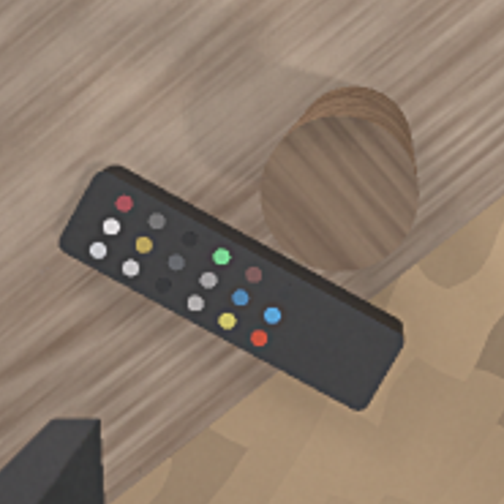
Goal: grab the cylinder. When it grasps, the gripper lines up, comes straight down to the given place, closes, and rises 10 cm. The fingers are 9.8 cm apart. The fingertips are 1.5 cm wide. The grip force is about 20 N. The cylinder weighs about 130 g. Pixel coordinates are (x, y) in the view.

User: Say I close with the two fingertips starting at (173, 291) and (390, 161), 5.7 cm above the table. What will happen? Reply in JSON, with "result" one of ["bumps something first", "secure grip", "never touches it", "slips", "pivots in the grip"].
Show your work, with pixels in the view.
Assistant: Way in: a finger hits the cylinder at (401, 204).
Answer: {"result": "bumps something first"}
